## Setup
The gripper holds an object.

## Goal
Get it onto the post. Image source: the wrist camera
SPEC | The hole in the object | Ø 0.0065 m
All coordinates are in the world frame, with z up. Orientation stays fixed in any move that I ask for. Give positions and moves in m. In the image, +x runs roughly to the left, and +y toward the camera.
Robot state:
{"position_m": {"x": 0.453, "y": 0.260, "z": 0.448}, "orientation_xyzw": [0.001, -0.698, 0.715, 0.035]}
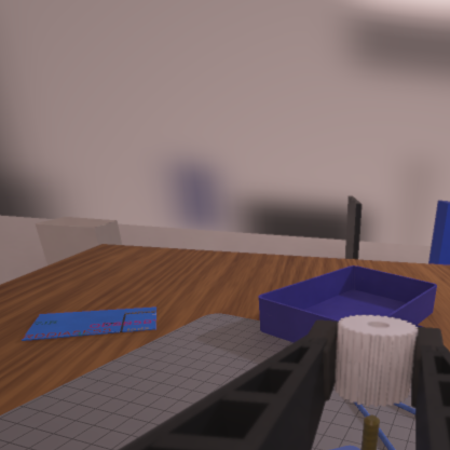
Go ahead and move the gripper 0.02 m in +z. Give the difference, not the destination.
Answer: {"x": 0.000, "y": 0.000, "z": 0.020}

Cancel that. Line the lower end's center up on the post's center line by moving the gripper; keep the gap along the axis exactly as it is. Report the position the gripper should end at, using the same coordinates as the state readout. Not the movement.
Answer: {"x": 0.452, "y": 0.259, "z": 0.448}
